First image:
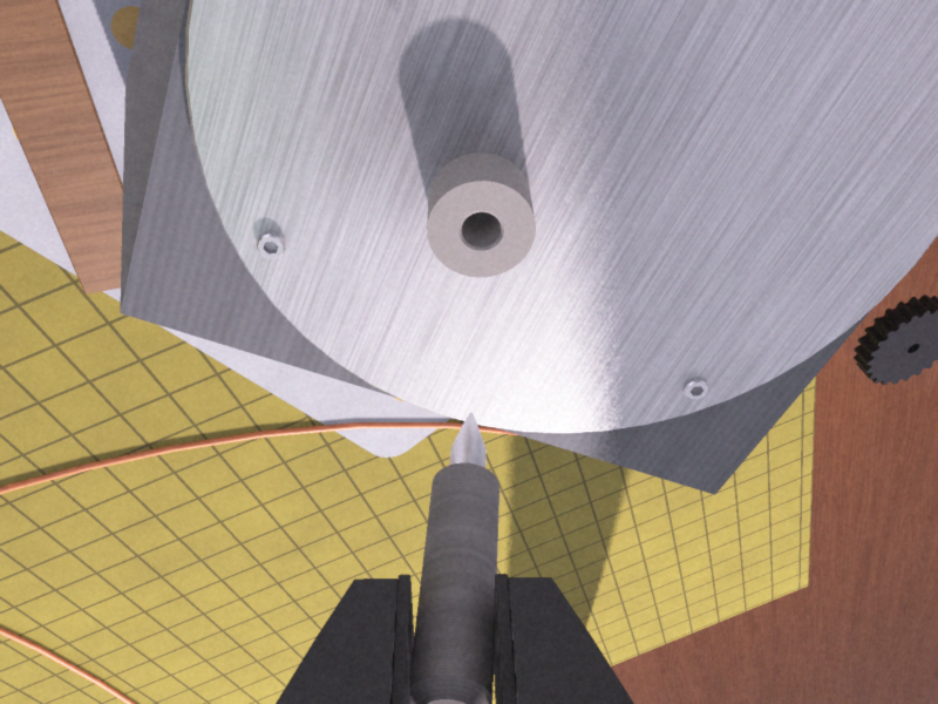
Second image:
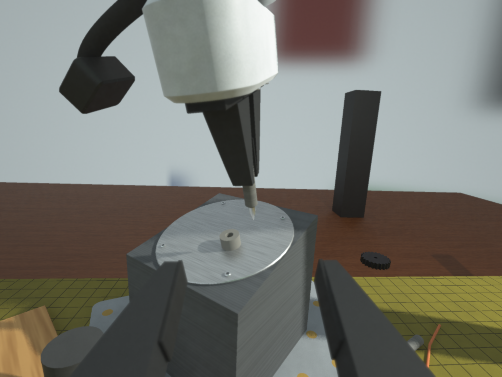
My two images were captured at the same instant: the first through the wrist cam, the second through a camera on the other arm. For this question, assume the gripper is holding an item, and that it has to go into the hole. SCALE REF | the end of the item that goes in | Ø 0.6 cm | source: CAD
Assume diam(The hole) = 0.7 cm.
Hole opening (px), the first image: (481,231)
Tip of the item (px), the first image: (471,414)
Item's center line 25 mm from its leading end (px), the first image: (462,525)
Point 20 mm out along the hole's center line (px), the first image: (485,293)
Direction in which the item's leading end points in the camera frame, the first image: [0.07, -0.62, 0.78]
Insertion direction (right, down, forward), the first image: [-0.01, -0.60, 0.80]
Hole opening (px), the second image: (229,234)
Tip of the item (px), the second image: (253,219)
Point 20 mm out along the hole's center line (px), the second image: (225,216)
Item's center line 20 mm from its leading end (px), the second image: (250,200)
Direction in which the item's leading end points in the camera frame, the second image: [0.11, 0.86, 0.50]
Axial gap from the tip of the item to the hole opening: 18.5 mm
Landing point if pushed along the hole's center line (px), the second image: (255,236)
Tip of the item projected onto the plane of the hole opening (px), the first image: (469,351)
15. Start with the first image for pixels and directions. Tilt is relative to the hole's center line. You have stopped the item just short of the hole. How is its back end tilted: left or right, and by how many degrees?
Left, 4°
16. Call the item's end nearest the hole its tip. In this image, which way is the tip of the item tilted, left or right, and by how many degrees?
Right, 4 degrees
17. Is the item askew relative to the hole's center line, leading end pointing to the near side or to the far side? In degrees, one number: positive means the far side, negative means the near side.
-2
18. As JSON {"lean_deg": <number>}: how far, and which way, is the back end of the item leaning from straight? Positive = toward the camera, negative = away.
{"lean_deg": -2}
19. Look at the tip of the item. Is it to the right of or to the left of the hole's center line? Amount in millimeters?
3.4 mm left
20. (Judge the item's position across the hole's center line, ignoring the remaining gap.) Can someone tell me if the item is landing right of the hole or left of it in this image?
It's landing left of it.
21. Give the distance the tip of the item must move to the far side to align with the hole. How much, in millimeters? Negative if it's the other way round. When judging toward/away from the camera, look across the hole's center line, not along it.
-26.0
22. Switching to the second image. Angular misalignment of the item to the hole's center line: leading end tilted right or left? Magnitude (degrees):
0°
